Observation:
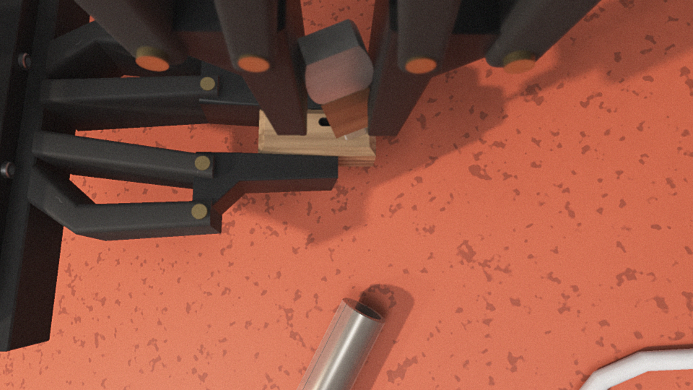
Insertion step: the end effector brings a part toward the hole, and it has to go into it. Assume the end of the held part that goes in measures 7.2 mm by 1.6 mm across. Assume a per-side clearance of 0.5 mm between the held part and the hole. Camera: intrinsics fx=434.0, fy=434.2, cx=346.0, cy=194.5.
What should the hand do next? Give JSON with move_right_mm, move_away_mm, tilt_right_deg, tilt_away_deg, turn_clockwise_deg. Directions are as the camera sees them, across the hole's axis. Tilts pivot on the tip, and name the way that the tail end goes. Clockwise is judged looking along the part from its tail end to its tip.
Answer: {"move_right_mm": -8.1, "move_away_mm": 4.3, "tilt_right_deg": 7, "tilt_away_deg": 3, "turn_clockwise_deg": 19}

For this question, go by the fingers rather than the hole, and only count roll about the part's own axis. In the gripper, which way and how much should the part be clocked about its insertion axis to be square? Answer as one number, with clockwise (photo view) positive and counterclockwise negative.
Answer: 20°

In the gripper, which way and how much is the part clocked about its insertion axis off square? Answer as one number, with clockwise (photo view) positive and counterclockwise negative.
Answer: -20°

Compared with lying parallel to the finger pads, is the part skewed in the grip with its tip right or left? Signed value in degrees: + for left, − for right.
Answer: -7

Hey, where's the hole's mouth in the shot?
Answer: [331, 121]

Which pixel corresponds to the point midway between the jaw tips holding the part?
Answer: [337, 95]

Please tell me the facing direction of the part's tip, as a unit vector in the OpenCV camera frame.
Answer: [0.11, 0.15, 0.98]

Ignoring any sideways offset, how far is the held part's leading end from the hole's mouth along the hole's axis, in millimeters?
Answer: 0.6 mm

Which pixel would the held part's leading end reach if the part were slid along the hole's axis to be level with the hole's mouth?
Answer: [355, 135]

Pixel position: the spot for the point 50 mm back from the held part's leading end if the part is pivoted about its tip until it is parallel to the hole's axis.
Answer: [365, 57]
